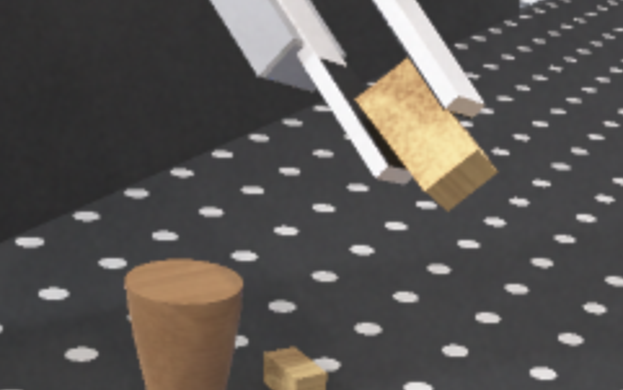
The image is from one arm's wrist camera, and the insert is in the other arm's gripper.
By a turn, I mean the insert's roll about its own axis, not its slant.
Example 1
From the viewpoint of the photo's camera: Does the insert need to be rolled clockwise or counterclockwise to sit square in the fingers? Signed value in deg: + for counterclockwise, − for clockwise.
19
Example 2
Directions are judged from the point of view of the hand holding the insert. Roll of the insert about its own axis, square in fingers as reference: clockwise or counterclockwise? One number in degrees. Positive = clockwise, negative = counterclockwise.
-19
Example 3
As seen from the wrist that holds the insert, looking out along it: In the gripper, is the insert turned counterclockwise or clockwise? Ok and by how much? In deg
counterclockwise, 19°
